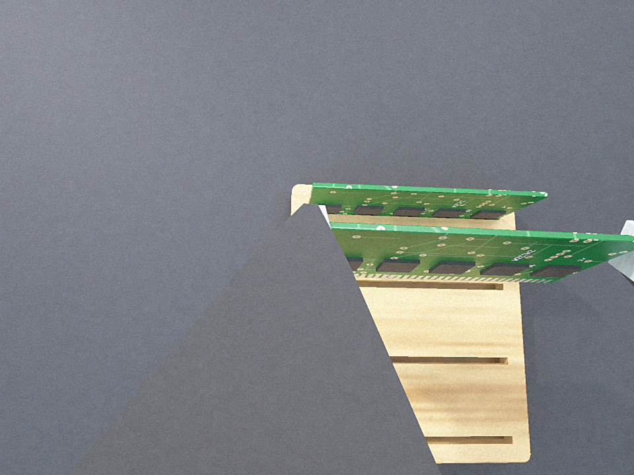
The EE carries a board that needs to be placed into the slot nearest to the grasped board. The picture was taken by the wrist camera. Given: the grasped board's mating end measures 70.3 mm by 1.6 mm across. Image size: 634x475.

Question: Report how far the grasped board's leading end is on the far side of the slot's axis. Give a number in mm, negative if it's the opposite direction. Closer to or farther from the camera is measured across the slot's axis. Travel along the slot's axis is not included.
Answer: -0.3
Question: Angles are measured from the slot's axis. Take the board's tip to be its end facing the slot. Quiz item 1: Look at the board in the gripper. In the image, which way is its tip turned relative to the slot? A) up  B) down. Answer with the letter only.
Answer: B
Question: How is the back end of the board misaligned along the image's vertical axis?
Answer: Tilted up
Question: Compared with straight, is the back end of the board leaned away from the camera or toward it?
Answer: Away from the camera
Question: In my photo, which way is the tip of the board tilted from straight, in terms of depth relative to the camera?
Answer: Toward the camera
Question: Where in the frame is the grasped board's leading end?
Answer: [433, 277]
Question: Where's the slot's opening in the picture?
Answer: [405, 284]
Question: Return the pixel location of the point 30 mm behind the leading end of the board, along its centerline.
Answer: [484, 242]
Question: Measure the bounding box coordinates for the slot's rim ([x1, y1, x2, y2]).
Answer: [305, 278, 502, 290]
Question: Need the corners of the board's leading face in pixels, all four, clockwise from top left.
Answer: [315, 270], [543, 277], [544, 283], [315, 276]
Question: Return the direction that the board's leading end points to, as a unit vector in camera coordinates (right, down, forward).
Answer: [-0.12, 0.34, 0.93]
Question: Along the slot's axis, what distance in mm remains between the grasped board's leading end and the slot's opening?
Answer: 29.1 mm
